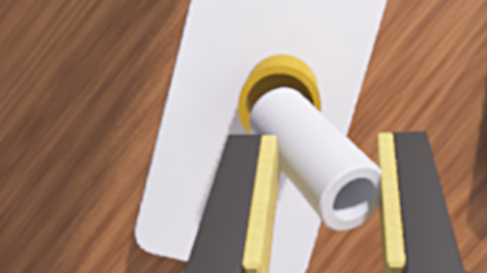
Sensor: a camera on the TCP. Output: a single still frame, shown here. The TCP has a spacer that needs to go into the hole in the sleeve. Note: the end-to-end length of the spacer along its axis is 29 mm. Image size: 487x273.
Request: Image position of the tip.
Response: (278, 117)

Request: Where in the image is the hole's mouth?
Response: (279, 106)

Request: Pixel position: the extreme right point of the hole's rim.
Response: (314, 106)

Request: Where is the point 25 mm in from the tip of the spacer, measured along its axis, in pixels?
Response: (340, 184)

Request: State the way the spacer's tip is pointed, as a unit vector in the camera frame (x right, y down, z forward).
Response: [-0.49, -0.40, 0.77]

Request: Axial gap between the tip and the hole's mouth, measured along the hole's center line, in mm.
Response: Can't tell exactly from nearly end-on: probably 3 to 17 mm. A side view would help.

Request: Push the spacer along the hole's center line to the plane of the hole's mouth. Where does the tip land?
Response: (279, 108)

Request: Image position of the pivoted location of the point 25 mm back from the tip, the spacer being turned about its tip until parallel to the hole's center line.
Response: (273, 154)

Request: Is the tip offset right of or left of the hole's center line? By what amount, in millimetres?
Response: 0 mm

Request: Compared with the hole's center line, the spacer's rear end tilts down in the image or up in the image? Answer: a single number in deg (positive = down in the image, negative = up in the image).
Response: +15

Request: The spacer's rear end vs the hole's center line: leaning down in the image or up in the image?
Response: Down

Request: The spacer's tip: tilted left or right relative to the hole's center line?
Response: Left

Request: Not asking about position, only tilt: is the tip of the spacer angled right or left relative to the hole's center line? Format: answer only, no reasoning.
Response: Left

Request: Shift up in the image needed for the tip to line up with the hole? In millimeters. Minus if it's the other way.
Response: 0
